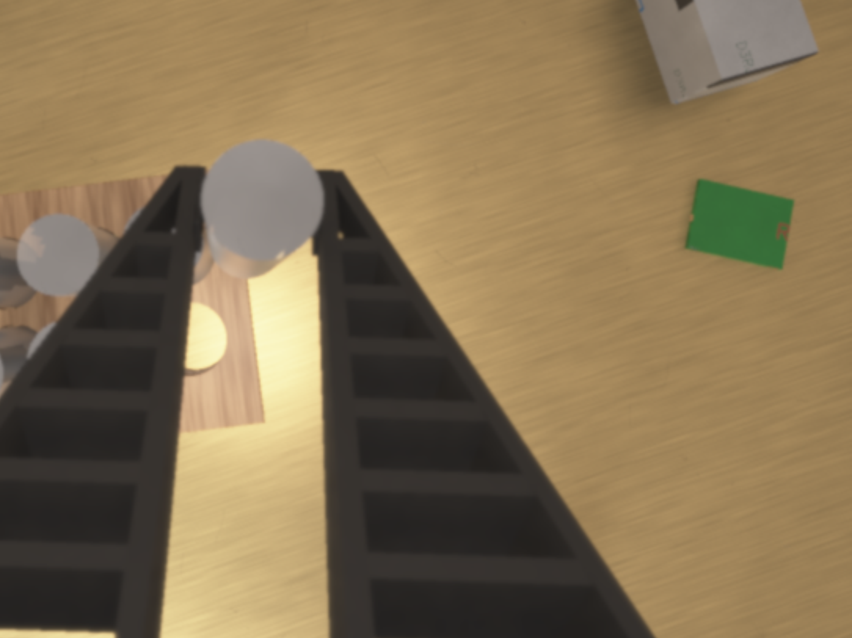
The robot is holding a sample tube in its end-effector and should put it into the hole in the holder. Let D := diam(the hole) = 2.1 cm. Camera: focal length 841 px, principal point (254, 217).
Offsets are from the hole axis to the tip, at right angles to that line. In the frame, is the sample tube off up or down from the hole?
up
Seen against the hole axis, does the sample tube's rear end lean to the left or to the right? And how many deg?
2° right
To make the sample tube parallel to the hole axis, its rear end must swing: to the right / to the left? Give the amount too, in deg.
2° left
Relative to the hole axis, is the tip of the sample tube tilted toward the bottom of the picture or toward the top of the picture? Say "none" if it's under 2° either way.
none
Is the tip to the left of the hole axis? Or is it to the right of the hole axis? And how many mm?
16.9 mm right
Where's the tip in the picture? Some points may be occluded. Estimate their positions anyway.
(247, 240)
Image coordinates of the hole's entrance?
(189, 339)
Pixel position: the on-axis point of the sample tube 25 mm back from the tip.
(250, 231)
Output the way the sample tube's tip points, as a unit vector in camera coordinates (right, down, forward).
[-0.04, 0.11, 0.99]
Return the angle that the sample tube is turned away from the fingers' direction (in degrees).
50
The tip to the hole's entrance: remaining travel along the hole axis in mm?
Can't tell exactly from nearly end-on: roughly 25 to 51 mm. A look from the side would help.
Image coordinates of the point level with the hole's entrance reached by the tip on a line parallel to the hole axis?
(248, 248)
